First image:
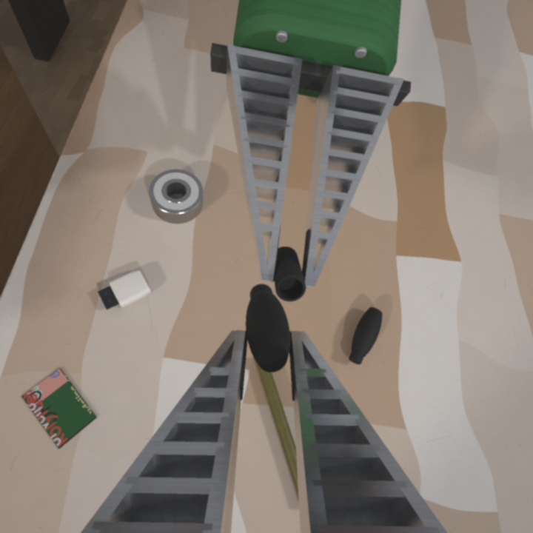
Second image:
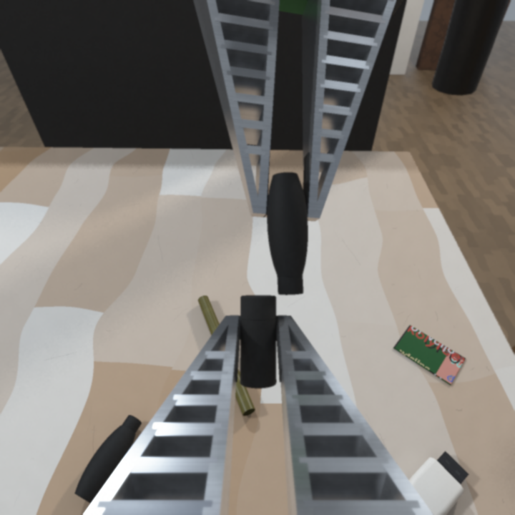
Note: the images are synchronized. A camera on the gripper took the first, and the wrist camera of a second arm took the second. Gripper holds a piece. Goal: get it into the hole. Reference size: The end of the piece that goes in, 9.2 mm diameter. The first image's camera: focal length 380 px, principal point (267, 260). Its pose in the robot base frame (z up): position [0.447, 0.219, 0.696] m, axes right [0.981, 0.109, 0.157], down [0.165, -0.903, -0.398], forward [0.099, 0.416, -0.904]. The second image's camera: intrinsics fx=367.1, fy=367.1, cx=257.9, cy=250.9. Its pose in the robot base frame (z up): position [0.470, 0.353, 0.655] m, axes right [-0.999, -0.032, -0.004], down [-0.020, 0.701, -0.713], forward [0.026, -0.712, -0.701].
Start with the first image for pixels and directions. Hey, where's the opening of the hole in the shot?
(290, 288)
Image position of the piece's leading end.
(261, 293)
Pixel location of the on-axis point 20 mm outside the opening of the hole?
(296, 316)
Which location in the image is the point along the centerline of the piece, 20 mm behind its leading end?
(265, 319)
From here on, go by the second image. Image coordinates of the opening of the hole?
(258, 295)
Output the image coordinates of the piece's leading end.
(290, 293)
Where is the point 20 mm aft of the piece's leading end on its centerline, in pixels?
(288, 237)
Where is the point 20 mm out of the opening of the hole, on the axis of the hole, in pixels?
(258, 238)
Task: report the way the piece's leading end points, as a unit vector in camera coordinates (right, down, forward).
[0.05, 1.00, -0.02]
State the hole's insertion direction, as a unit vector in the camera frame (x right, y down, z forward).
[0.00, 1.00, -0.08]
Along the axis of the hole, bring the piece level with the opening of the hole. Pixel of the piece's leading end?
(290, 295)
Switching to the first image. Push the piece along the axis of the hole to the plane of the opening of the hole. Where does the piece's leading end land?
(261, 293)
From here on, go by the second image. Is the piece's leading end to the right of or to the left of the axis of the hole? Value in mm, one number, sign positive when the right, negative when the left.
11.4
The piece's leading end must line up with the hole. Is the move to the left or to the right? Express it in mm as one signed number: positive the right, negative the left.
-11.4
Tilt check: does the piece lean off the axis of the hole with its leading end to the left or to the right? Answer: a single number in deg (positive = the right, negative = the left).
3
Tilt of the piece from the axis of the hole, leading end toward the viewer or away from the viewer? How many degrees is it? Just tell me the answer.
3° away
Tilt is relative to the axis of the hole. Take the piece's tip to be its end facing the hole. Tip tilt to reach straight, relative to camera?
3° toward the camera.
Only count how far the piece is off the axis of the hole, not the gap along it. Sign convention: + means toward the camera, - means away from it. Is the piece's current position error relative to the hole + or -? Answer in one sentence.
The error is -.
